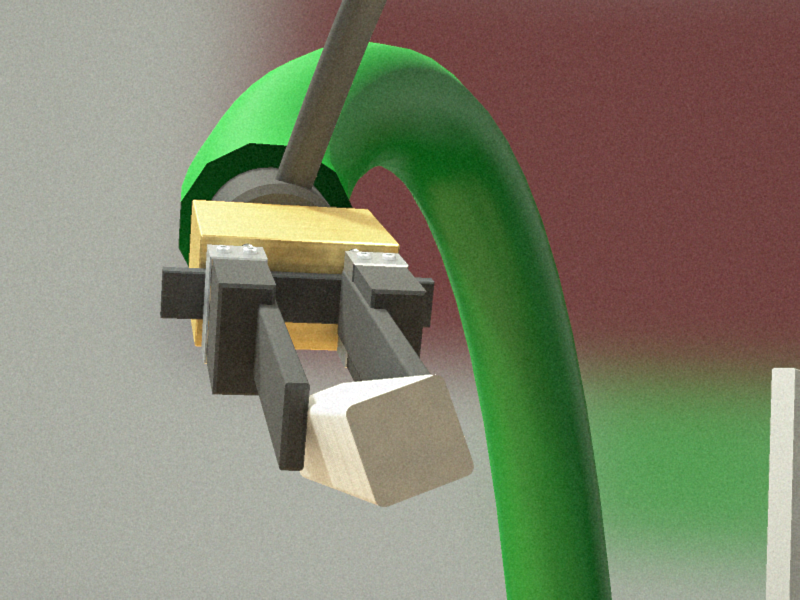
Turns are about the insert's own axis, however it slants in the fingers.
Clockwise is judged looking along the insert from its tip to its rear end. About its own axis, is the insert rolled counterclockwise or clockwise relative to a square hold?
Counterclockwise

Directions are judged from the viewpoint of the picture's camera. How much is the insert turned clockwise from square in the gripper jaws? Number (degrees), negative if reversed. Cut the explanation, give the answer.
-21

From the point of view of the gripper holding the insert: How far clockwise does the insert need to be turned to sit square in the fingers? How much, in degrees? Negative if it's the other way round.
-21

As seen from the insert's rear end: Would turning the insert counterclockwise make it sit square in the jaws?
Yes
